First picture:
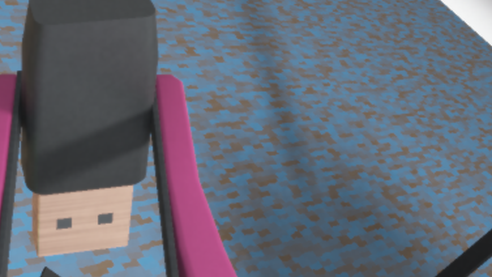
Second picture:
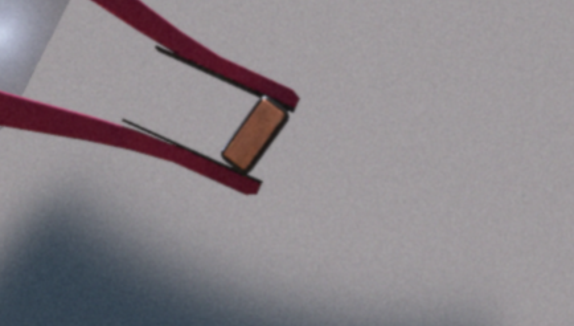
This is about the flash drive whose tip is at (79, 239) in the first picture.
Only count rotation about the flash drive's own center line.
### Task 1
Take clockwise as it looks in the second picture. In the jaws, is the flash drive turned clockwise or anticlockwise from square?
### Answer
clockwise
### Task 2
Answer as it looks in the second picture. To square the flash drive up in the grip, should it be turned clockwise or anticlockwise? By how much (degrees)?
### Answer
anticlockwise, 12°
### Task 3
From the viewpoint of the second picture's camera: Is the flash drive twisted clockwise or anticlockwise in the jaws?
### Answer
clockwise
